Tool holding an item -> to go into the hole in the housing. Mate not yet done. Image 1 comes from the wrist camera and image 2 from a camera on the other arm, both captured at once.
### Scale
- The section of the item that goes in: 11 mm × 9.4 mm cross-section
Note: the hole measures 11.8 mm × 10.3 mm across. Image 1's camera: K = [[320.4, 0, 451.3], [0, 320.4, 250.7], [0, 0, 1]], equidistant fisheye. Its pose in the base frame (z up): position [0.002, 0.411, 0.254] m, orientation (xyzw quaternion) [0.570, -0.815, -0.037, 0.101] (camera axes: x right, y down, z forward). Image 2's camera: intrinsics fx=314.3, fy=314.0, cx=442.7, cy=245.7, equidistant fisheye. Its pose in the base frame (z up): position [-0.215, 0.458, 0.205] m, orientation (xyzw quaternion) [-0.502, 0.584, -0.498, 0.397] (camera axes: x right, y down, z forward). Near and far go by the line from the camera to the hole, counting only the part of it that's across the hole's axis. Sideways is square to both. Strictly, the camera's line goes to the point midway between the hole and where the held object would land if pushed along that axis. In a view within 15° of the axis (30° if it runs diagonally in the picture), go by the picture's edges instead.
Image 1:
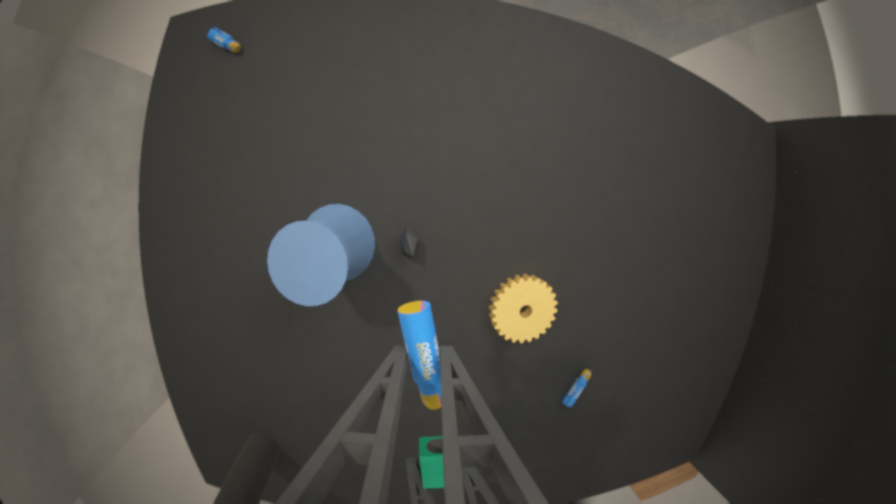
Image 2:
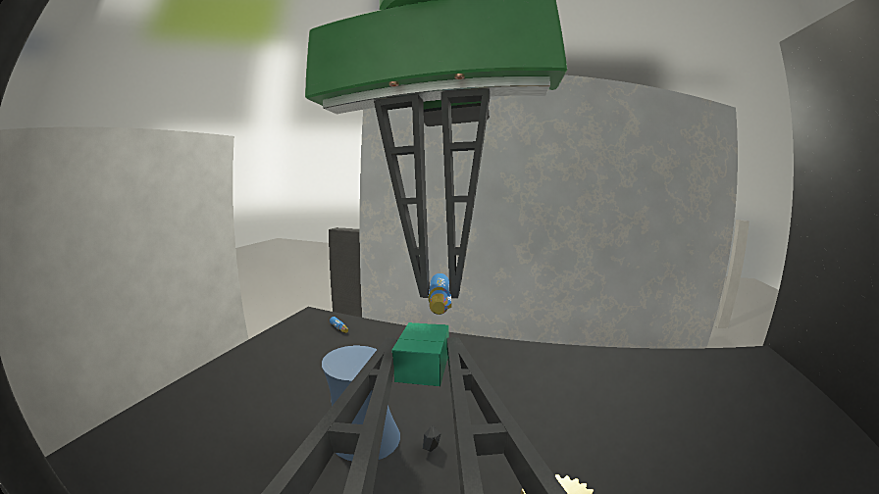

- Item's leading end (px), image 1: x=435, y=404
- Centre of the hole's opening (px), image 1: x=437, y=445
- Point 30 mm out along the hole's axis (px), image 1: x=434, y=394
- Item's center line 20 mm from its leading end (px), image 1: x=425, y=363
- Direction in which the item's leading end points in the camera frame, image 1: [0.15, 0.97, 0.17]
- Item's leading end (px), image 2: x=438, y=307
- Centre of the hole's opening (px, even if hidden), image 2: x=428, y=338
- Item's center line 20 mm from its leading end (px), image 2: x=439, y=294
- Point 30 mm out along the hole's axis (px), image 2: x=439, y=311
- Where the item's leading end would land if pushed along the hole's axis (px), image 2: x=428, y=331
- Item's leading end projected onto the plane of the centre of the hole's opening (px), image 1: x=437, y=450
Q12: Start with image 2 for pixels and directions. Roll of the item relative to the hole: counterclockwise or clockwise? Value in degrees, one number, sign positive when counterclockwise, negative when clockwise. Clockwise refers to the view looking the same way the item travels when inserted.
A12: -2
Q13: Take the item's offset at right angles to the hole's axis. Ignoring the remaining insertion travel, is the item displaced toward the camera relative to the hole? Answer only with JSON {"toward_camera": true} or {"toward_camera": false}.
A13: {"toward_camera": true}
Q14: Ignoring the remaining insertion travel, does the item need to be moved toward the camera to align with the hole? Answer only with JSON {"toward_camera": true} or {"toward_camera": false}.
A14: {"toward_camera": false}
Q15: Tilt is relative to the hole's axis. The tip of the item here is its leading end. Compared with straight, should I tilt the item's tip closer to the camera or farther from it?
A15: Farther from the camera.
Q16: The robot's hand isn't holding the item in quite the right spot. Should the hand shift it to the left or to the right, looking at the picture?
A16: It should shift it to the right.
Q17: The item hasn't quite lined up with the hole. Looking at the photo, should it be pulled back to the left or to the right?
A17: It should be pulled back to the right.
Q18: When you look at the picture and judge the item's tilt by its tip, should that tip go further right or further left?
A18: The tip should go further left.
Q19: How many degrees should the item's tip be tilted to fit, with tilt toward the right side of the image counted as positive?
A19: -7°
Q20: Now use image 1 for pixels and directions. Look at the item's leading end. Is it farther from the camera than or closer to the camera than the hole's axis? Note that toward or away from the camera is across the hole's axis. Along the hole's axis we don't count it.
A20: Closer
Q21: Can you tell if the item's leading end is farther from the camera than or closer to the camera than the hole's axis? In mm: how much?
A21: 3.3 mm closer
